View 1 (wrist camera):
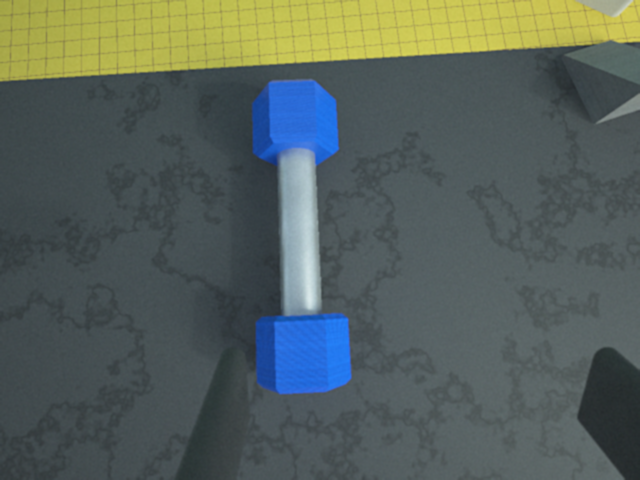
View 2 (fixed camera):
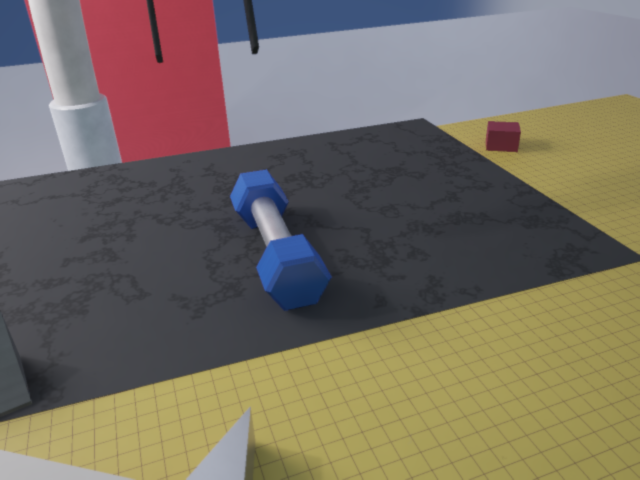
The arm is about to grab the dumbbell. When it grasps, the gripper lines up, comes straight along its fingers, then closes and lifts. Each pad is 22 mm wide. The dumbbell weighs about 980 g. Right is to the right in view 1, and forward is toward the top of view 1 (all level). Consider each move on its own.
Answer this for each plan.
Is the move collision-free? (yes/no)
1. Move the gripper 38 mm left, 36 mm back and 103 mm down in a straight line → yes
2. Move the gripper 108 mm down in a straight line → yes
